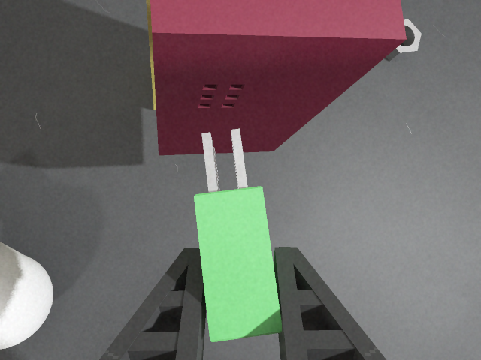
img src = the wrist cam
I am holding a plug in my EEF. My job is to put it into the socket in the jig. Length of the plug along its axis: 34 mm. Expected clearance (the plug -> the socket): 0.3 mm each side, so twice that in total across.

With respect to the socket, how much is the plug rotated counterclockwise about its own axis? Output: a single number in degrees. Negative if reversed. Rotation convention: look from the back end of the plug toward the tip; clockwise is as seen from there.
10.9
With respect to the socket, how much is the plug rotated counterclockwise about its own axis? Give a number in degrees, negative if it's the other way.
10.9
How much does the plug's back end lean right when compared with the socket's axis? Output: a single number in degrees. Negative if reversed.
2.8
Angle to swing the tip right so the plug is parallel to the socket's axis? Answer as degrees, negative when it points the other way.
2.8
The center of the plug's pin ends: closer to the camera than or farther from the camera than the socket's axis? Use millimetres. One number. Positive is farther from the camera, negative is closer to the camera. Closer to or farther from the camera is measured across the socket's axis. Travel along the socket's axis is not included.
-4.4
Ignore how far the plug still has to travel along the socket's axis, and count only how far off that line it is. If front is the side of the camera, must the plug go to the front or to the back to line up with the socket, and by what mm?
To the back, 4.4 mm.
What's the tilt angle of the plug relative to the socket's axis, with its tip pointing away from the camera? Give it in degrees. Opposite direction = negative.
1.1
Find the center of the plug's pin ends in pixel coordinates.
(222, 140)
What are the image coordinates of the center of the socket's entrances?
(219, 96)
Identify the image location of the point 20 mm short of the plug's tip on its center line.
(235, 247)
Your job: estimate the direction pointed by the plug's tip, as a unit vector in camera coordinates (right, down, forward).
[-0.13, -0.98, 0.16]
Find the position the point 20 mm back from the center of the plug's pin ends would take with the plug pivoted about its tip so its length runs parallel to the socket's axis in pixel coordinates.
(230, 248)
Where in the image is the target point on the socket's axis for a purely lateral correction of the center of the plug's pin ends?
(223, 145)
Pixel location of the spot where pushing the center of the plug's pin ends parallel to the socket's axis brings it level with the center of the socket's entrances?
(218, 88)
